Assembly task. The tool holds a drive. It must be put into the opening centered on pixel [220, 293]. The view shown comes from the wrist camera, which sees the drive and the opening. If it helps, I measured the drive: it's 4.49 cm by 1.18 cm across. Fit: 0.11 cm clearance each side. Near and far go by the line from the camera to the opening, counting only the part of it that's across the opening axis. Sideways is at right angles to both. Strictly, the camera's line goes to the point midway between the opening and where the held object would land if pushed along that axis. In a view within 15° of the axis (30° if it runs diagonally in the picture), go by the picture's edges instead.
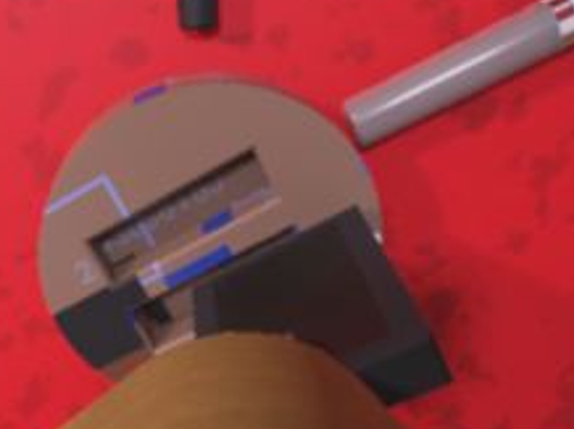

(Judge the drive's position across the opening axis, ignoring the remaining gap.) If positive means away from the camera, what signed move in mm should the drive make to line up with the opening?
+3 mm
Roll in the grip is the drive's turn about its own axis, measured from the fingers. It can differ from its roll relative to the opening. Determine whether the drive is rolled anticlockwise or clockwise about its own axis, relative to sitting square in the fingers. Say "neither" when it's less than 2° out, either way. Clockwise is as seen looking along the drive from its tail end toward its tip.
clockwise
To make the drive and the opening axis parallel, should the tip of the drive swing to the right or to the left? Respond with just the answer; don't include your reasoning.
left
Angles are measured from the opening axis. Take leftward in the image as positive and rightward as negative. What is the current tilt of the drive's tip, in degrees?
-3°
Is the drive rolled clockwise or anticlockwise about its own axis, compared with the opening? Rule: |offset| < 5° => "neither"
neither
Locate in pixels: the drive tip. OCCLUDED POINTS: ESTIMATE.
[280, 264]
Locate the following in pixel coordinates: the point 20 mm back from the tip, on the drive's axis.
[289, 297]
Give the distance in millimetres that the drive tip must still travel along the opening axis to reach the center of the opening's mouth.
1 mm
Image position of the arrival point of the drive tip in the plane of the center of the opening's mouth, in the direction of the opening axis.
[279, 262]
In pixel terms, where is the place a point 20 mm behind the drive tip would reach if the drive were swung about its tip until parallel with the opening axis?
[293, 295]
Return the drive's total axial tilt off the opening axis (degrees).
3
